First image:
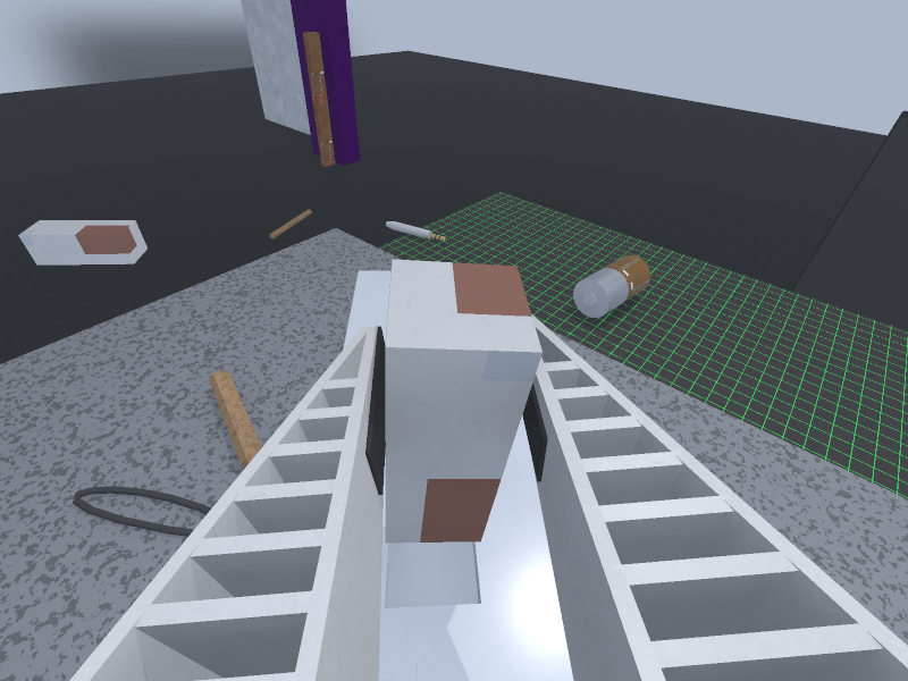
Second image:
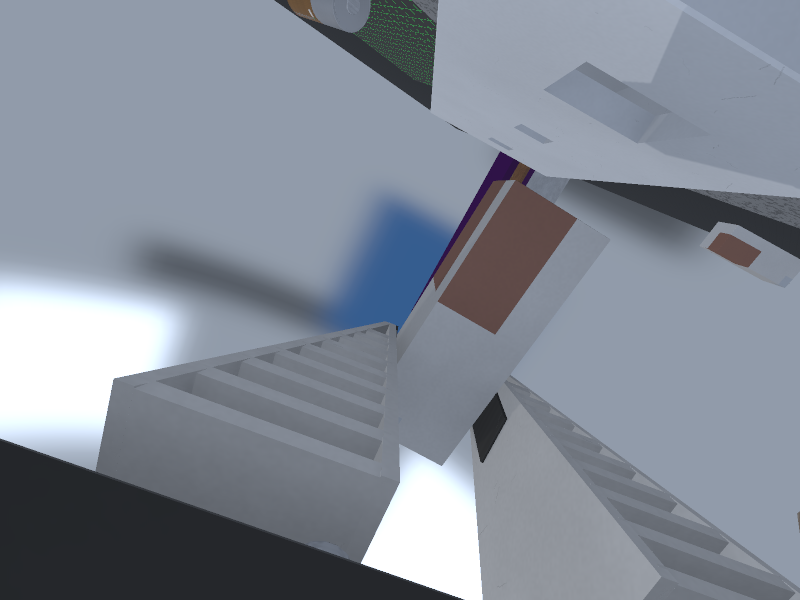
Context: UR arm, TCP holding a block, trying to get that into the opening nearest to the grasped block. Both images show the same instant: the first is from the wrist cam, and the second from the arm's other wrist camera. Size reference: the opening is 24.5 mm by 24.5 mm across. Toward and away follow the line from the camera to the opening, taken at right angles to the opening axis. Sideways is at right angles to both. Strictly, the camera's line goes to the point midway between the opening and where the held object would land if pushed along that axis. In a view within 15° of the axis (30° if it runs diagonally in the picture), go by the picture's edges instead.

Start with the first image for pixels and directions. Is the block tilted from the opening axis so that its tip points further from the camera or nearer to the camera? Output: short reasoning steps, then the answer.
If it were straight, the block would be seen about 31° from end-on
It's seen about 28° from end-on
Its tail end leans 31 - 28 = 3° nearer to the camera, so its tip points further from the camera
Final answer: Further

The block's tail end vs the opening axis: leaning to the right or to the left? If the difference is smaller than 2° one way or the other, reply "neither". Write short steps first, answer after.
Tip at (432, 497)
50 mm back along its center line: (451, 358)
If it were straight, that would be at (435, 349)
The difference has a component of 16.3 px to the right
At about 5.52 px/mm, that's 16.3 / 5.52 = 3.0 mm
Its tail end leans asin(3.0 / 50) = 3° that way, so its tip points to the left
Final answer: Right

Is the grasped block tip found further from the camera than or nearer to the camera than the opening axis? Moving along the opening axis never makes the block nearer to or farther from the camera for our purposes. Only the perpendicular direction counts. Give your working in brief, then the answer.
The first image: tip at (432, 497), opening at (432, 557)
The second image: tip at (545, 206), opening at (616, 109)
Let g be the gap along the axis, d the offset away from the first image's camera, and s the offset to the right in the first image
s ≈ -0.3 mm
In the first image it looks 13.6 mm out along the axis: 0.41 g + 0.91 d = 13.6
In the second image it looks 21.8 mm out along the axis: 0.96 g + 0.26 d - 0.1 s = 21.8
Solving: g = 21.2 mm, d = 5.4 mm
Final answer: Further

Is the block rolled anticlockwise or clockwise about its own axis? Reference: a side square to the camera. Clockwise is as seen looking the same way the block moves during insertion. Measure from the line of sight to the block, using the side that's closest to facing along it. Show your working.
Across its tip, its midline runs from (387, 497) to (476, 497)
Square to the camera, that would run from (388, 491) to (476, 503)
So it's rolled about 9° anticlockwise
Final answer: Anticlockwise

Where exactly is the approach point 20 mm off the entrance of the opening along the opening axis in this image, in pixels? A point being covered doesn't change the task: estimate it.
(433, 519)

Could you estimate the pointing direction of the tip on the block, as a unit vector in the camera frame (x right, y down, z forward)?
[-0.10, 0.74, 0.67]

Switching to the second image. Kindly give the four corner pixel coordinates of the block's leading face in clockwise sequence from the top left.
(493, 180), (515, 179), (610, 239), (568, 227)

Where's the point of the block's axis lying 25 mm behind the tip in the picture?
(482, 299)

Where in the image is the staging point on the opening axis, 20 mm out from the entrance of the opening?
(556, 204)

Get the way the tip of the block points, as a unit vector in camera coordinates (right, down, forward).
[0.50, -0.82, -0.26]

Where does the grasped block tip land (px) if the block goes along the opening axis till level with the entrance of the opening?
(604, 112)

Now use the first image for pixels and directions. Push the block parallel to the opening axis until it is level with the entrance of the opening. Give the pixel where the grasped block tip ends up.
(431, 538)

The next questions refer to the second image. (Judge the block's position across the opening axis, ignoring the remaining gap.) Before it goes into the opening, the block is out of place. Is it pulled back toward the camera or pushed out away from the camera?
Pushed out

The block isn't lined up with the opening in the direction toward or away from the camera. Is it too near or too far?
Too far

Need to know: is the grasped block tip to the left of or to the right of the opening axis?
Left

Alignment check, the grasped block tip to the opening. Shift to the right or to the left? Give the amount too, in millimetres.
Right, 1.5 mm

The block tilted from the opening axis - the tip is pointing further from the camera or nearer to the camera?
Further

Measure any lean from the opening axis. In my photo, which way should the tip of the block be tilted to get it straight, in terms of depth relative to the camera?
Toward the camera
